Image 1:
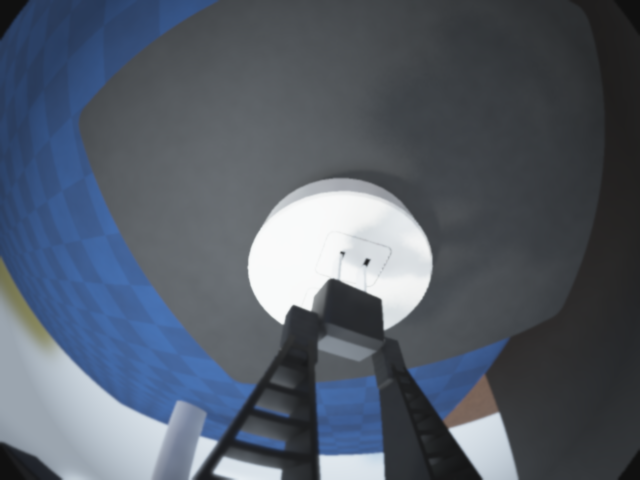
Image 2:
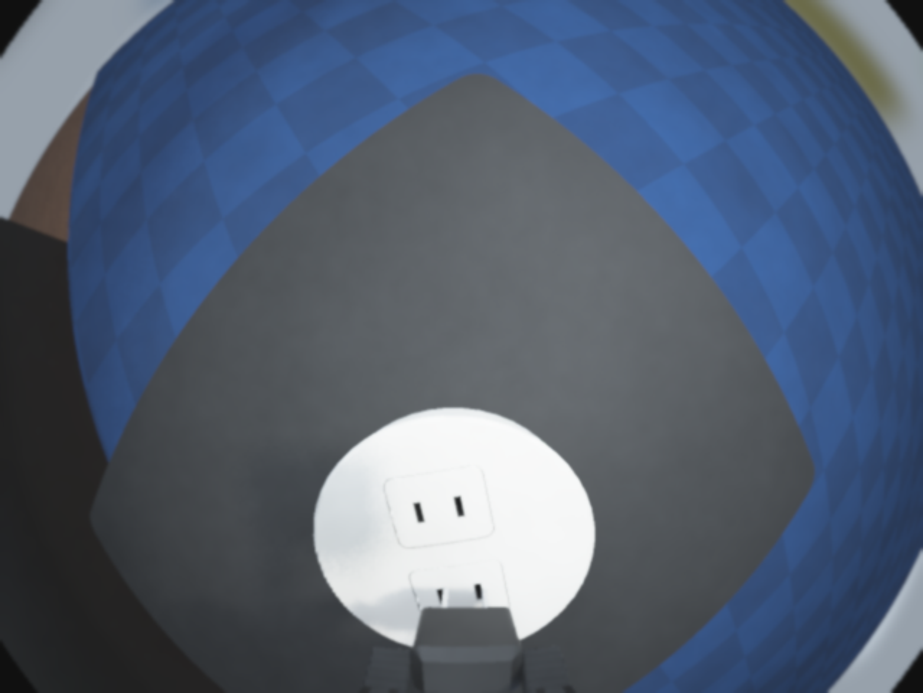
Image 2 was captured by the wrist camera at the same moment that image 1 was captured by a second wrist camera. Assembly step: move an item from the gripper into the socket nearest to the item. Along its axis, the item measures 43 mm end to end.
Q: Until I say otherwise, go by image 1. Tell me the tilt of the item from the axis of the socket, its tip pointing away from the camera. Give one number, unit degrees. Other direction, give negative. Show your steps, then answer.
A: If it were straight, the item would be seen about 35° from end-on
It's seen about 43° from end-on
Its tail end leans 43 - 35 = 8° away from the camera, so its tip points towards the camera
Final answer: -8

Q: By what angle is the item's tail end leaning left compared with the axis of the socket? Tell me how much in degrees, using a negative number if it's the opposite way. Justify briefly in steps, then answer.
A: Tip at [349, 263]
30 mm back along its center line: [346, 318]
If it were straight, that would be at [354, 311]
The difference has a component of 8.2 px left
At about 2.74 px/mm, that's 8.2 / 2.74 = 3.0 mm
Its tail end leans asin(3.0 / 30) = 6° that way, so its tip points right
Final answer: +6

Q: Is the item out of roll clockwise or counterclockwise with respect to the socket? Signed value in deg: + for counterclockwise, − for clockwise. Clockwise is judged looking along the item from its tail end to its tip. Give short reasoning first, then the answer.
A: Across its tip, its midline runs from [336, 257] to [362, 269]
Matched to the socket, that would run from [335, 259] to [363, 267]
So it's rolled about 11° clockwise
Final answer: -11

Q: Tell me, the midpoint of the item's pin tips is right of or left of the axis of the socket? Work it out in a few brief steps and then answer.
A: Tip at [349, 263], socket at [353, 261]
Gap along the axis ≈ 2.2 mm
Pushed straight in, it lands at [349, 260]
Its miss has a component of 3.7 px left
Scale that way ≈ 2.13 px/mm
Offset = 3.7 / 2.13 = 1.7 mm
Final answer: Left

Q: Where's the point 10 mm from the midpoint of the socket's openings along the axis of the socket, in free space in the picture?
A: [354, 274]

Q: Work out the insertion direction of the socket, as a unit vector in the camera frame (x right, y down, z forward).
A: [0.04, -0.50, 0.87]

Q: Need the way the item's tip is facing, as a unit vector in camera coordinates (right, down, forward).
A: [0.12, -0.61, 0.79]

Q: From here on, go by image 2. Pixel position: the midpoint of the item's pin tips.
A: [465, 596]

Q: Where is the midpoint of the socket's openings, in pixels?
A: [460, 594]

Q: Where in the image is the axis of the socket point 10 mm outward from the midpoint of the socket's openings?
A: [460, 611]

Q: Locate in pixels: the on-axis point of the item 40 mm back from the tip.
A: [467, 669]

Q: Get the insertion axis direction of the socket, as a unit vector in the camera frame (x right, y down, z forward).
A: [0.00, 0.07, 1.00]

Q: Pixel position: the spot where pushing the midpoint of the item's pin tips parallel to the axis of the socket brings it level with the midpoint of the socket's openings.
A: [465, 592]

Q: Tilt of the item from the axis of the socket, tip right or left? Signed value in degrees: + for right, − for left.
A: 0

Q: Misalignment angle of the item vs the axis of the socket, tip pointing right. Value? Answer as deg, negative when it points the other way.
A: 0
